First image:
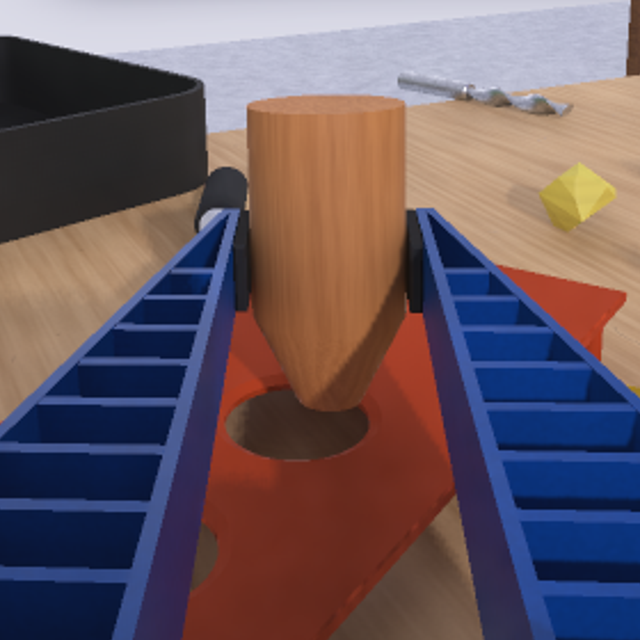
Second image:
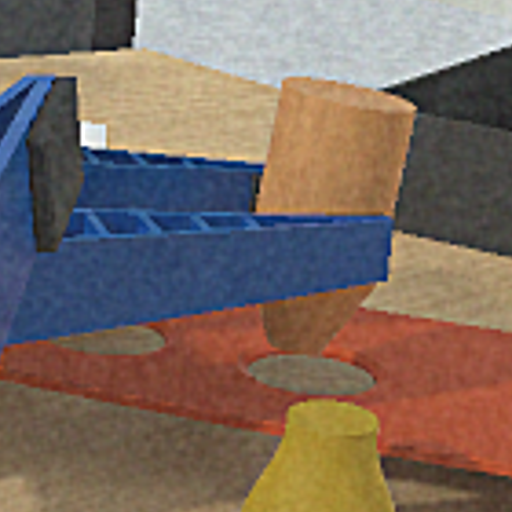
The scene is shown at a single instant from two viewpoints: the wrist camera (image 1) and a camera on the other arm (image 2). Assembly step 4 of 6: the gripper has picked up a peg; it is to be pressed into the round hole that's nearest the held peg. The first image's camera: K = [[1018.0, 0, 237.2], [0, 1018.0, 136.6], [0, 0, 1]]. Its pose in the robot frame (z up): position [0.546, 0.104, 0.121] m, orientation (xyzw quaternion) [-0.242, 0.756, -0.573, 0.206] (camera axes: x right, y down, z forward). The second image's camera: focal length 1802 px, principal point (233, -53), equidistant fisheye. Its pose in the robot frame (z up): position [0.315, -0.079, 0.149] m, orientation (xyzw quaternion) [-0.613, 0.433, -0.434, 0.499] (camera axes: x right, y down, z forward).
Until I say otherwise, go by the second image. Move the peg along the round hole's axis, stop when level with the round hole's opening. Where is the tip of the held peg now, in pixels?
(290, 379)

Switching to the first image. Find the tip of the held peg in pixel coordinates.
(330, 398)

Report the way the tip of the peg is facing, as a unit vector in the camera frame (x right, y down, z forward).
[0.03, 0.99, 0.16]

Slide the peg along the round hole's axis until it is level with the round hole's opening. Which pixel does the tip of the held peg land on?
(330, 434)

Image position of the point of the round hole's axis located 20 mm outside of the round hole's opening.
(294, 305)

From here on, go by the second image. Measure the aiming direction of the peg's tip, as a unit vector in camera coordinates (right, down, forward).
[-0.20, 0.98, 0.09]

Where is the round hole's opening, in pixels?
(312, 367)

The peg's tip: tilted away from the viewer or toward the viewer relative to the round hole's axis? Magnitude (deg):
toward, 2.6 degrees

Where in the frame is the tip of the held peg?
(294, 345)

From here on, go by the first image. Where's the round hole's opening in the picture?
(296, 413)

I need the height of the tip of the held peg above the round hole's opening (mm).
6.7 mm

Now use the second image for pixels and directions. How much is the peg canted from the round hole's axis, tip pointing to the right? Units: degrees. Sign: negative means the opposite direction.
-5.5

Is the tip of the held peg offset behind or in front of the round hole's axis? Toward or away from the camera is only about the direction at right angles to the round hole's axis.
in front

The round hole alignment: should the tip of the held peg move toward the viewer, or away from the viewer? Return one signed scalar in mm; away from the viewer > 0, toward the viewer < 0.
7.7

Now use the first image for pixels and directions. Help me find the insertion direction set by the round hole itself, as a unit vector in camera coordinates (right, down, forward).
[0.03, 0.97, 0.26]

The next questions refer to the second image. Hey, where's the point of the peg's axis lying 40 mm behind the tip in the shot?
(340, 138)

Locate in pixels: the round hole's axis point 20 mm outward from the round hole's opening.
(324, 267)
